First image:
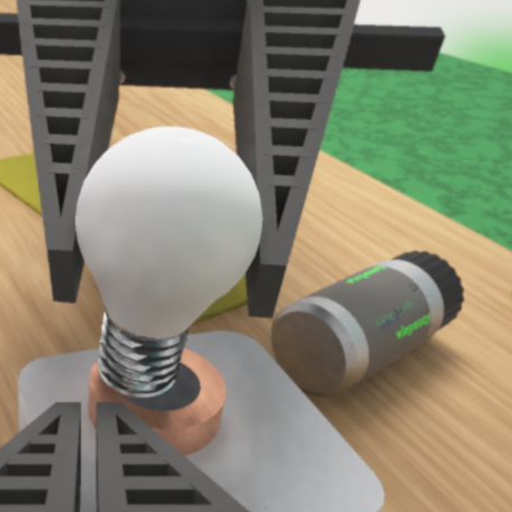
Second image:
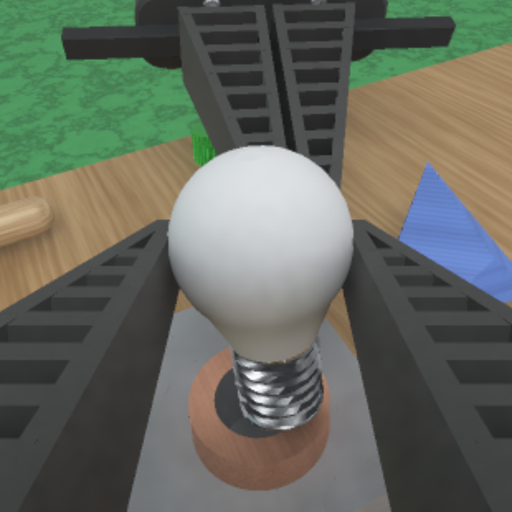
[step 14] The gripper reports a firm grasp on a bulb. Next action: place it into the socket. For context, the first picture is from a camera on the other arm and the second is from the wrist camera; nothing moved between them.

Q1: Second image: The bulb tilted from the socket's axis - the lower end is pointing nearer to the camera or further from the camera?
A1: Nearer
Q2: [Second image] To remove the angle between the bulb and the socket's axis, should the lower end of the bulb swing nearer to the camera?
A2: No
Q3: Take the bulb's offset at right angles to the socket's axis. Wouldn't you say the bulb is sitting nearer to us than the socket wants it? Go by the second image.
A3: Yes
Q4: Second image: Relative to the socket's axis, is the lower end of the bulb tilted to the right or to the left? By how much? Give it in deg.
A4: 4 degrees right
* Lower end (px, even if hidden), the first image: (136, 370)
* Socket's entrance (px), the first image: (157, 381)
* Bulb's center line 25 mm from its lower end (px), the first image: (156, 274)
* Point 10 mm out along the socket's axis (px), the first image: (162, 342)
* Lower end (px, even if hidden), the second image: (281, 397)
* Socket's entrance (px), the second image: (258, 396)
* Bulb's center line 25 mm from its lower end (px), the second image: (267, 292)
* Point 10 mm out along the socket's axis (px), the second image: (256, 360)
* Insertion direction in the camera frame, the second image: [0.04, 0.89, 0.46]
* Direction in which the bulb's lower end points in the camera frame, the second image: [0.11, 0.93, 0.36]
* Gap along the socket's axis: 1 mm
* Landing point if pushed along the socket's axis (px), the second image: (281, 401)
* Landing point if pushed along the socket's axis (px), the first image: (135, 375)
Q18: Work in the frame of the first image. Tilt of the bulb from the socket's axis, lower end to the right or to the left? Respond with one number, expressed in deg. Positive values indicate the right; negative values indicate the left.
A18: -4
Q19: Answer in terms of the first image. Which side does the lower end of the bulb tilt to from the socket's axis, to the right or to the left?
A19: Left
